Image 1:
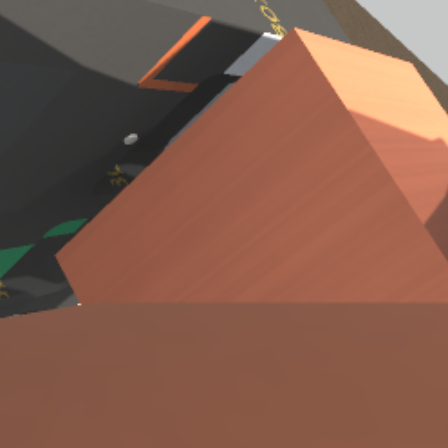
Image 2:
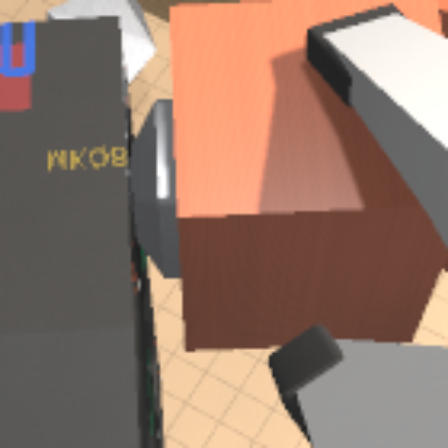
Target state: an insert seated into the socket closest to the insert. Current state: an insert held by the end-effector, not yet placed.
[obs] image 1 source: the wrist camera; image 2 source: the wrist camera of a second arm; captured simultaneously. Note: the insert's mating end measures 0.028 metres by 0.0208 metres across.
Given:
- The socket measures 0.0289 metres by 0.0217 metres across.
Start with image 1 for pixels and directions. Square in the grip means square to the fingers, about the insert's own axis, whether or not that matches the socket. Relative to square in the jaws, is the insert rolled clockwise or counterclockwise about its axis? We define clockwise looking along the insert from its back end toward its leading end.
Counterclockwise
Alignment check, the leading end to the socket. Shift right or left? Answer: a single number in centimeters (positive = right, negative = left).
-0.6
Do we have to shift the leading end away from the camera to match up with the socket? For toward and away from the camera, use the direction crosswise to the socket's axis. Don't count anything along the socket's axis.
Yes
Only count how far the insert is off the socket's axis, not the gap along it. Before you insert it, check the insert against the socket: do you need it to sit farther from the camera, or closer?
Farther
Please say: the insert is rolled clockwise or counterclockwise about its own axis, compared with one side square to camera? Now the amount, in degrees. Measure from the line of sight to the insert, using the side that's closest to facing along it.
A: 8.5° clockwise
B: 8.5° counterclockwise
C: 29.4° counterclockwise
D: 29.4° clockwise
C
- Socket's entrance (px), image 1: x=192, y=138
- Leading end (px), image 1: x=220, y=114
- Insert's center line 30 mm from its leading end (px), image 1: x=318, y=274
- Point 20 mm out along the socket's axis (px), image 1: x=255, y=240
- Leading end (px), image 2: x=134, y=194
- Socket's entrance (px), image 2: x=135, y=213
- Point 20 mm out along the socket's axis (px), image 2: x=245, y=206
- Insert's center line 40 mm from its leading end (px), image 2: x=363, y=183
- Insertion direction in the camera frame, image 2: [-1.00, 0.06, 0.02]
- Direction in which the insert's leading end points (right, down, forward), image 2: [-1.00, 0.04, 0.03]
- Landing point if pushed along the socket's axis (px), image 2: x=132, y=194
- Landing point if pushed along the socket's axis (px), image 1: x=219, y=113
